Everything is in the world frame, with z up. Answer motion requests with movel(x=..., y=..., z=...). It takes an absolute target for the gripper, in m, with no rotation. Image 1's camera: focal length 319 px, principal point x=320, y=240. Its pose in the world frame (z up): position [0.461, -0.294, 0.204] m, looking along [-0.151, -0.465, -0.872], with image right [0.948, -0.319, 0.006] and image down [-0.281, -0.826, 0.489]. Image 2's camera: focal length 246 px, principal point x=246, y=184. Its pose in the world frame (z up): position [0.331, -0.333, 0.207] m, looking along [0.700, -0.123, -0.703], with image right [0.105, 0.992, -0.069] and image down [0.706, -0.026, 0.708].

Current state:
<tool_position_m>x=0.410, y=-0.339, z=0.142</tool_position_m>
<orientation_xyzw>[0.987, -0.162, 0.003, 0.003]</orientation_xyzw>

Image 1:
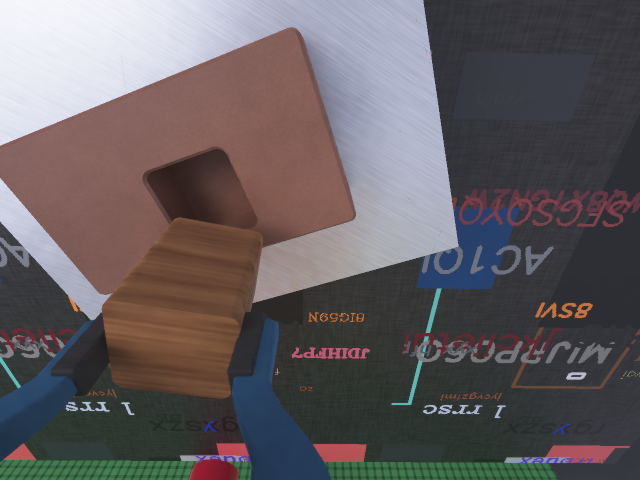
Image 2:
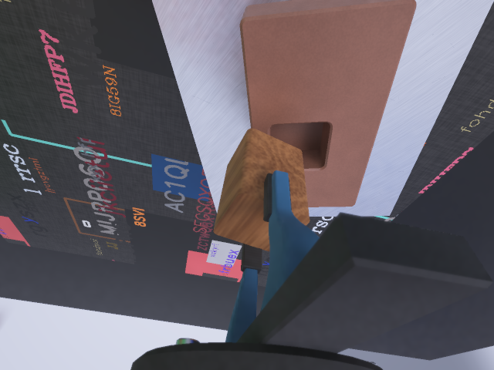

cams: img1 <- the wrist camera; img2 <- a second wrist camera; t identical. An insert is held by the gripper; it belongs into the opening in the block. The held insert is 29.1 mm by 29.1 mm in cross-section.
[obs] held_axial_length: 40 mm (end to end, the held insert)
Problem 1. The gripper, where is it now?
x=0.410, y=-0.339, z=0.142

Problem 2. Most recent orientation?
[0.987, -0.162, 0.003, 0.003]

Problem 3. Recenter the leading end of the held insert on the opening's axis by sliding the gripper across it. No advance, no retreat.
movel(x=0.412, y=-0.321, z=0.142)
